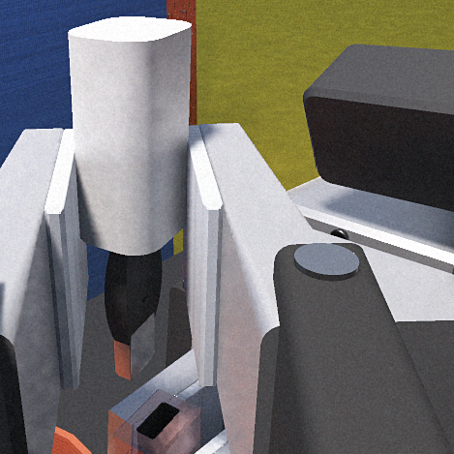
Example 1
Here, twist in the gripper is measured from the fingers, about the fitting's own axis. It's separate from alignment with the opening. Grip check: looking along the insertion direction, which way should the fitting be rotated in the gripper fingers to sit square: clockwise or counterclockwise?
Counterclockwise
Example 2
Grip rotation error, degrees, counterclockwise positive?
-32°
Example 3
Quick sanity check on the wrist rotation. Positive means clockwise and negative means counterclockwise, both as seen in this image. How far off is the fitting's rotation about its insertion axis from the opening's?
-6°
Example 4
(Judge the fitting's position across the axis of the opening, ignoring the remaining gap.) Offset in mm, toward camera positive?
-1 mm
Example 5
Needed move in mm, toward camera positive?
1 mm
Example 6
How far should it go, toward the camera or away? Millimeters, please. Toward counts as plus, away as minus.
+1 mm
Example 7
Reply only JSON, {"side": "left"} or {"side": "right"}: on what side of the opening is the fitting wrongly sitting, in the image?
{"side": "left"}
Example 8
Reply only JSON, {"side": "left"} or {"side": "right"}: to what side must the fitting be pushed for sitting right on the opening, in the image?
{"side": "right"}
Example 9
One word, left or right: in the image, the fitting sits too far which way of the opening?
left
